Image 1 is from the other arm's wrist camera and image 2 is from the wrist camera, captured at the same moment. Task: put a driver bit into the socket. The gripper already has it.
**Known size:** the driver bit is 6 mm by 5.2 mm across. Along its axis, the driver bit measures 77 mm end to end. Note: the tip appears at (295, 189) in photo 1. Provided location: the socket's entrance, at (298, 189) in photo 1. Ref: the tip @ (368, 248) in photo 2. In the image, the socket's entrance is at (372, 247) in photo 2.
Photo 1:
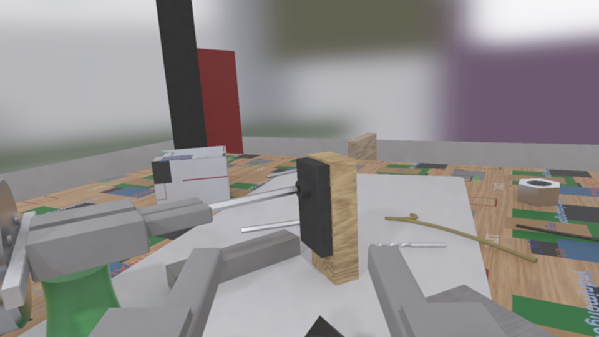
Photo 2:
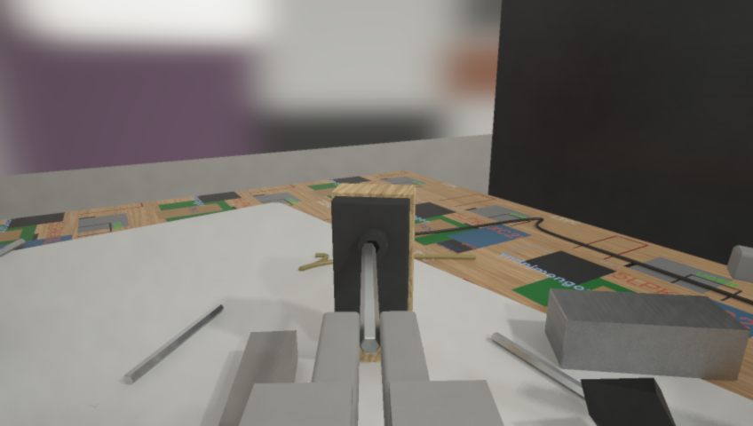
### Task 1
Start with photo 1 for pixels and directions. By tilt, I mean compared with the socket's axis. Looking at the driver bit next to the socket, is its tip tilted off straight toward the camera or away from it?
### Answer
Its tip is tilted off away from the camera.

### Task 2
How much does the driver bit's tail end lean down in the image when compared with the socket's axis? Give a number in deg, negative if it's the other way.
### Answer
2

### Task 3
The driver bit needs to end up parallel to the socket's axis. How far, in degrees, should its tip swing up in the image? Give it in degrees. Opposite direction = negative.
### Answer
-2

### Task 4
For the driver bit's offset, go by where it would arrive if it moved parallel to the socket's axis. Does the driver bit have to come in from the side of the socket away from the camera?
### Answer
Yes

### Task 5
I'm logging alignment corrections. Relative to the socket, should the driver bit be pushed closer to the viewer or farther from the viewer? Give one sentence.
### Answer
It should be pushed closer to the viewer.
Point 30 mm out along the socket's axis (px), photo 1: (257, 196)
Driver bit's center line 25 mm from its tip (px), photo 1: (263, 196)
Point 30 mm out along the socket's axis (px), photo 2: (361, 275)
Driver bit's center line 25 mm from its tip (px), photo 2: (369, 271)
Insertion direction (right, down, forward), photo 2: [0.13, -0.29, 0.95]
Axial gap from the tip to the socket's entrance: 1.7 mm
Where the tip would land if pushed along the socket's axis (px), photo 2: (369, 247)
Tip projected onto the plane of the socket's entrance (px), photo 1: (297, 189)
